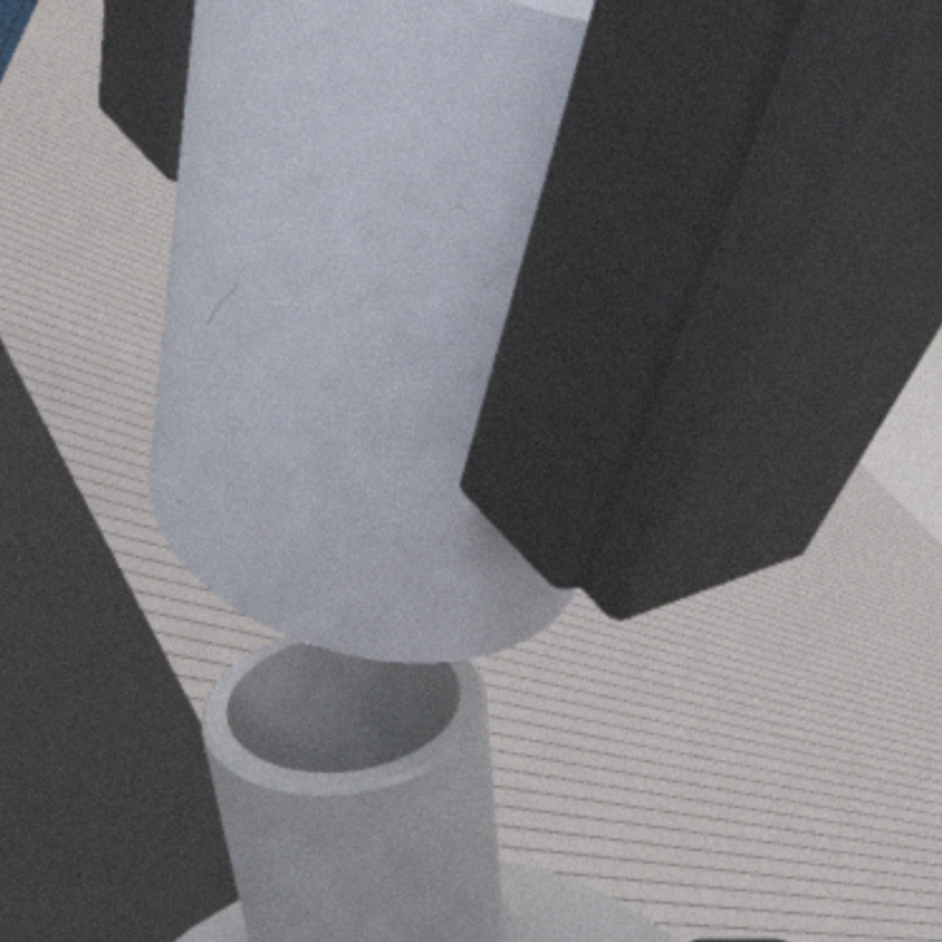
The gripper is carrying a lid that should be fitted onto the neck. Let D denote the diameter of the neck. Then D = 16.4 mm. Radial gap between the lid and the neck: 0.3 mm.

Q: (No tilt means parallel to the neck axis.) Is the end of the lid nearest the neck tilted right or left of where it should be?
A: left

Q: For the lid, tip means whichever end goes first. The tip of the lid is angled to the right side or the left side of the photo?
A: It is angled to the left side.

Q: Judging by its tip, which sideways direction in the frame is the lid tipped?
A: Left

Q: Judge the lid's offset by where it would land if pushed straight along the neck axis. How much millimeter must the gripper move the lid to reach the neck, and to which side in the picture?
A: 2.9 mm to the left

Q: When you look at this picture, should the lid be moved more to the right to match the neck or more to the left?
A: left

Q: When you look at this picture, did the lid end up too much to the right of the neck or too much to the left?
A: right

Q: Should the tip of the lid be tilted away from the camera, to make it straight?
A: No

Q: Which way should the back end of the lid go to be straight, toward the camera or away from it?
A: Away from the camera, by 11°.

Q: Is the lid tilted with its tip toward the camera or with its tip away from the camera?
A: It's tilted 11° with its tip away from the camera.

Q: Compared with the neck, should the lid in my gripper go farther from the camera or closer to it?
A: It should go farther from the camera.

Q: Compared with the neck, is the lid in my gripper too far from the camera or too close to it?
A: It's too close to the camera.

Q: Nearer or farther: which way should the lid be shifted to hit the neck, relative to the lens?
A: Farther
